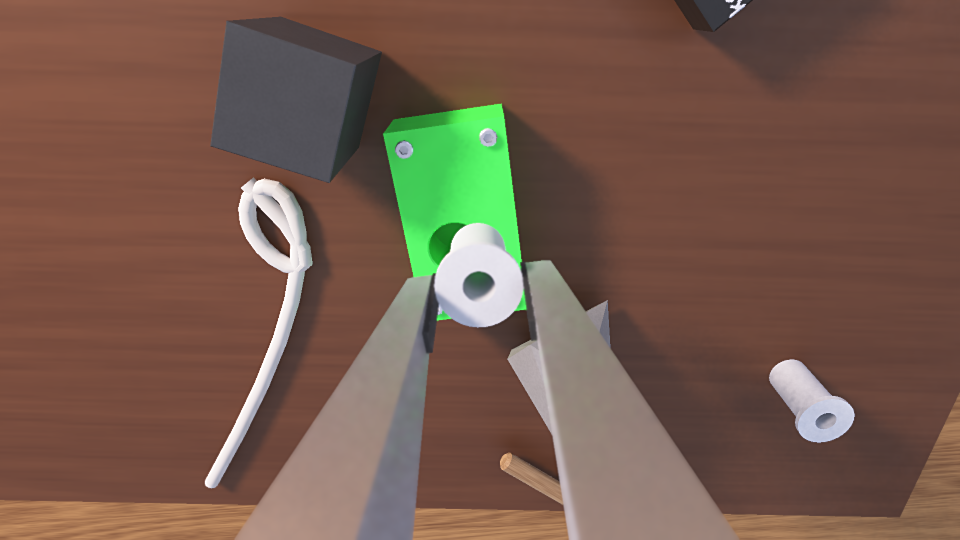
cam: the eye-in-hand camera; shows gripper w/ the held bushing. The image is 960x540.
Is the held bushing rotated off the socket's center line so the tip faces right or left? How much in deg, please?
0.2° left
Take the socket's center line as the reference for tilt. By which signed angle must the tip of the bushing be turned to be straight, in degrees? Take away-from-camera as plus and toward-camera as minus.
-6.2°
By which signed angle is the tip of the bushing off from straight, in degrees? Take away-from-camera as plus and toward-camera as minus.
+6.2°
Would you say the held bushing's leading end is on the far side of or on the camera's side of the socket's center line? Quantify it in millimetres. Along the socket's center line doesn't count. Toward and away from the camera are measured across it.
12.0 mm to the camera's side
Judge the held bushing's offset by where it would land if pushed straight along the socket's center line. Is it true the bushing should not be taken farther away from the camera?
No
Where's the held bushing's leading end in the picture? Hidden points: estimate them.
(478, 249)
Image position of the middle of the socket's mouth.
(455, 248)
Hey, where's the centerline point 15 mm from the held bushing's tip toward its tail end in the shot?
(478, 266)
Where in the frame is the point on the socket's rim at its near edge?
(456, 223)
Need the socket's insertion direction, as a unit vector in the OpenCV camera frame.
[0.00, -0.43, 0.90]
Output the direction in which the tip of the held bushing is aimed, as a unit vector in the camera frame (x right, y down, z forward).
[-0.01, -0.33, 0.94]
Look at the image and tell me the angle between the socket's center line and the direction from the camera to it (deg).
23.3
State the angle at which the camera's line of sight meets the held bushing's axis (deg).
17.1
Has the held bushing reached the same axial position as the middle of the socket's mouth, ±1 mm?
No
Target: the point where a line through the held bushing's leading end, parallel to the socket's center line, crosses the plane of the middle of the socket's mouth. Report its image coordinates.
(478, 215)
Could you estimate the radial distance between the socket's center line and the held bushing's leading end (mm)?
13.9
